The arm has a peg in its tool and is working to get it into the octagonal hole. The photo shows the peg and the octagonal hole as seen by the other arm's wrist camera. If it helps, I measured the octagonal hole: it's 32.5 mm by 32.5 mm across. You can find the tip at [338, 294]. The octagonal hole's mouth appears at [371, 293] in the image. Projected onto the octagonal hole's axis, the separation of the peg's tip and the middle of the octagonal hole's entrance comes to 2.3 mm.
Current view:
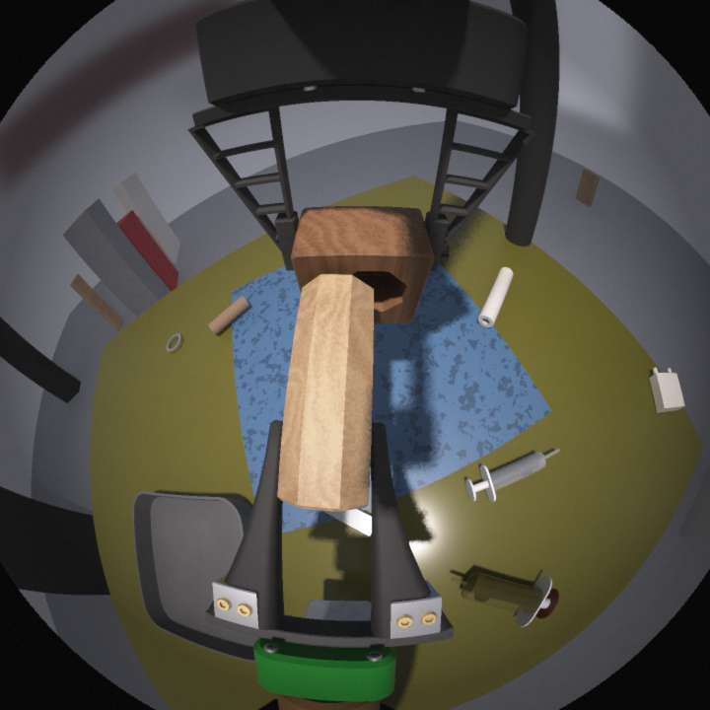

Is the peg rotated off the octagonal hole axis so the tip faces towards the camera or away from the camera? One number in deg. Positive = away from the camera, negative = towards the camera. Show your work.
Tip at [338, 294]
50 mm back along its center line: [330, 401]
If it were straight, that would be at [334, 401]
The difference has a component of 0.7 px away from the camera
At about 0.61 px/mm, that's 0.7 / 0.61 = 1.1 mm
Its back end leans asin(1.1 / 50) = 1° that way, so its tip points towards the camera
Final answer: -1

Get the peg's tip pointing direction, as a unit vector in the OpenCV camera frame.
[0.04, -0.91, 0.41]

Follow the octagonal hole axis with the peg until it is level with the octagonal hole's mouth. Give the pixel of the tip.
[338, 290]

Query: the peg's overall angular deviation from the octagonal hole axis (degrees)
3°
